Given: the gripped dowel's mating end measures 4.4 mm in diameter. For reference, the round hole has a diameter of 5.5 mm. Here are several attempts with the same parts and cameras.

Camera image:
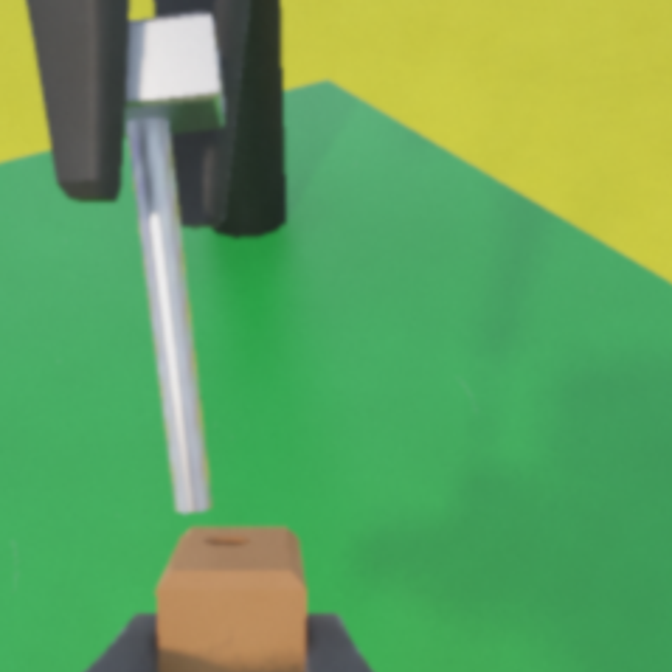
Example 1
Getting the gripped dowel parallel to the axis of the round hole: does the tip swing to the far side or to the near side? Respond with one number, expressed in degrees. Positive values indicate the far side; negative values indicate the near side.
-1

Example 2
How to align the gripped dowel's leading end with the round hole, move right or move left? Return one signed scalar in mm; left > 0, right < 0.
-3.8

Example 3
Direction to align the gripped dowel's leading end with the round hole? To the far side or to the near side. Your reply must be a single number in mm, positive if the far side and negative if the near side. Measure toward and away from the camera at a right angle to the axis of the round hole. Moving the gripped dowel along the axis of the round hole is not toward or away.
-1.5

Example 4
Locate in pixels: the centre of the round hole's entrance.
(227, 541)

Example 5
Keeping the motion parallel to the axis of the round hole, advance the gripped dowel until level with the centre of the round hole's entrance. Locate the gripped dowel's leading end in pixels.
(195, 539)

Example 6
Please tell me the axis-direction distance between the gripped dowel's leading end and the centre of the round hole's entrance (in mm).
3.7 mm

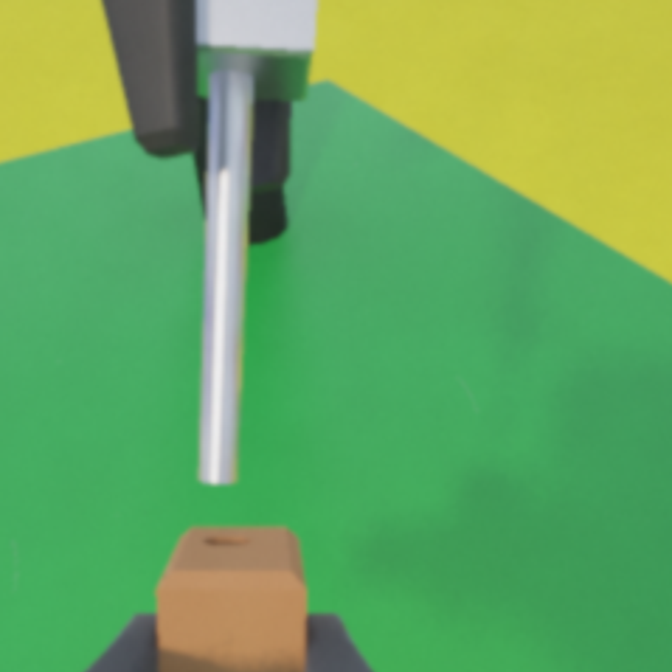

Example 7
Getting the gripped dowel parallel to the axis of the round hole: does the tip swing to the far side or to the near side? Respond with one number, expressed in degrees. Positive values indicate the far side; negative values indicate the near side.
1

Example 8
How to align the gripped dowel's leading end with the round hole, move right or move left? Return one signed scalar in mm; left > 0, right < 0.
-0.9

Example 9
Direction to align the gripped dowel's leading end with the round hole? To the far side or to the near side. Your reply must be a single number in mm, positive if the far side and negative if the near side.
2.1

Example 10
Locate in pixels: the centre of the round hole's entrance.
(227, 541)

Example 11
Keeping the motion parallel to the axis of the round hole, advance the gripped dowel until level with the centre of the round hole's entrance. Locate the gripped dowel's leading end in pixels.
(219, 544)

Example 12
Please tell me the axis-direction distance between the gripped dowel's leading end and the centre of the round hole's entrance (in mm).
7.4 mm

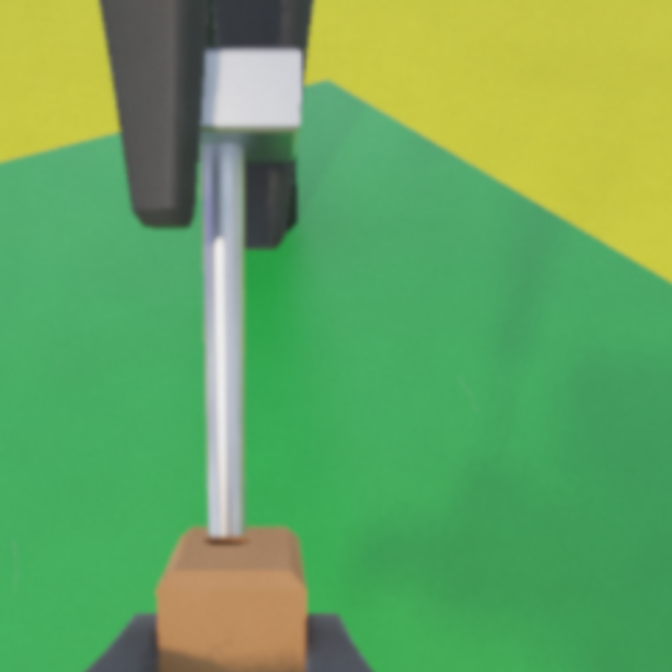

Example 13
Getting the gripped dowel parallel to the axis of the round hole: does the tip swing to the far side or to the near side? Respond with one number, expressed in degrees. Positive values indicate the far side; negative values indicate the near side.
0

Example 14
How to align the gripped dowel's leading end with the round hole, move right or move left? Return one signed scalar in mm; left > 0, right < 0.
0.0

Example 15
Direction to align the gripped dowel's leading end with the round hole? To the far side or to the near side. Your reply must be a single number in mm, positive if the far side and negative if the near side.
0.0

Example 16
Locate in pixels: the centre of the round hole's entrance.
(227, 541)

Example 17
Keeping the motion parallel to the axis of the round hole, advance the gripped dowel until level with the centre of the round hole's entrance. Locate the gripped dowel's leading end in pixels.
(227, 541)

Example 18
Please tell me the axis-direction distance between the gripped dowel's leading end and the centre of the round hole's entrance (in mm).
1.0 mm

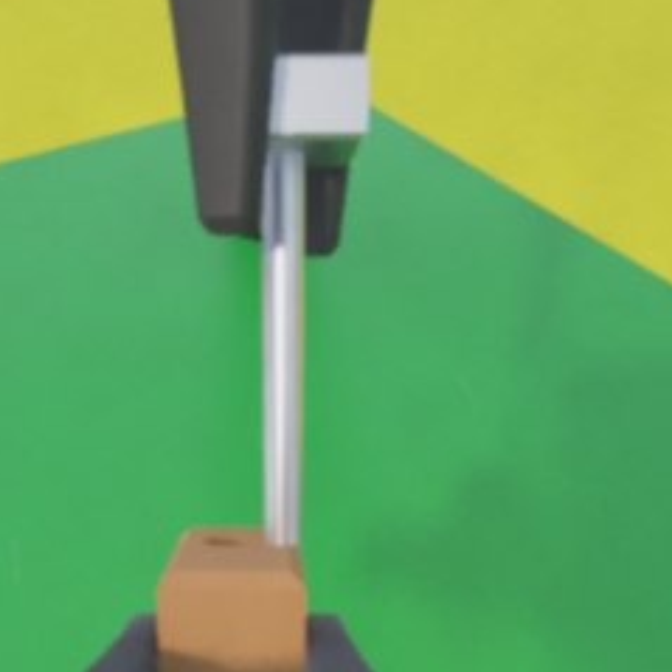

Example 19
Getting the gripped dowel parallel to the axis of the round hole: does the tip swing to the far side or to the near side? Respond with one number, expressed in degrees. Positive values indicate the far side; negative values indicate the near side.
-1

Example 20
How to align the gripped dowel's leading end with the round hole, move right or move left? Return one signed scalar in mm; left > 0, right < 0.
6.6

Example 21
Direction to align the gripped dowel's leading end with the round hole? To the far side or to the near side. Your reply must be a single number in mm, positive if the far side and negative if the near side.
1.1

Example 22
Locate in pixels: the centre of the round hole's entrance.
(227, 541)

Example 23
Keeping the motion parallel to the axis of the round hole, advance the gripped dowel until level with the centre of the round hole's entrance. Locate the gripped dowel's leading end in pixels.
(283, 542)

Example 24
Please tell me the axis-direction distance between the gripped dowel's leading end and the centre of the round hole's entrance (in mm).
0.2 mm

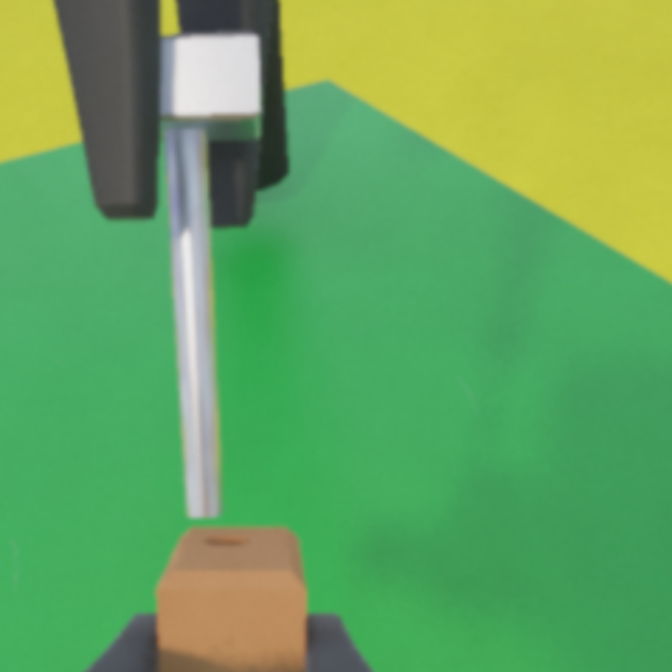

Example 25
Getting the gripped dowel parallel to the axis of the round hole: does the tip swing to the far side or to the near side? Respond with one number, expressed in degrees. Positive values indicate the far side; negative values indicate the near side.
-4

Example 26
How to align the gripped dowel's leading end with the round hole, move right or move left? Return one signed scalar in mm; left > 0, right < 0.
-2.6

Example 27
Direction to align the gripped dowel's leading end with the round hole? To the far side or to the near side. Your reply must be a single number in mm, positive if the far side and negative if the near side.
-3.4

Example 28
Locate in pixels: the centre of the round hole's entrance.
(227, 541)

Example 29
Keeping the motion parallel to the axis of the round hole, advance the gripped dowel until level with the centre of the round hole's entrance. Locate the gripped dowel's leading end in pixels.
(205, 535)

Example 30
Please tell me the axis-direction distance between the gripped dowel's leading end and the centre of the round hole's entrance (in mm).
2.7 mm

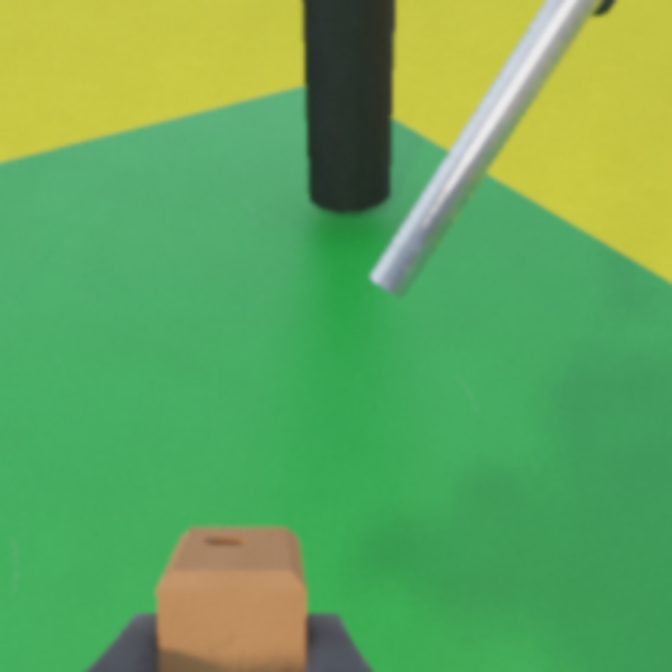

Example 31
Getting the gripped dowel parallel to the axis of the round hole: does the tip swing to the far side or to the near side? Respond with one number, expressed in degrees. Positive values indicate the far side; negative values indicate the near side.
-14

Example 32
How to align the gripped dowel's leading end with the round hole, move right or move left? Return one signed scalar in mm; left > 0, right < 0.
18.0

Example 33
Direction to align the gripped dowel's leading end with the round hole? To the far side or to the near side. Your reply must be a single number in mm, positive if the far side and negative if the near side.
-2.5

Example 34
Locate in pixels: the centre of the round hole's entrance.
(227, 541)

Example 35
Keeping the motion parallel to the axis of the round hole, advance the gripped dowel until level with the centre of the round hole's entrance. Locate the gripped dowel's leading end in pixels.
(378, 538)

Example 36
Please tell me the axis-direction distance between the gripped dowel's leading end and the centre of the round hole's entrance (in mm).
28.4 mm
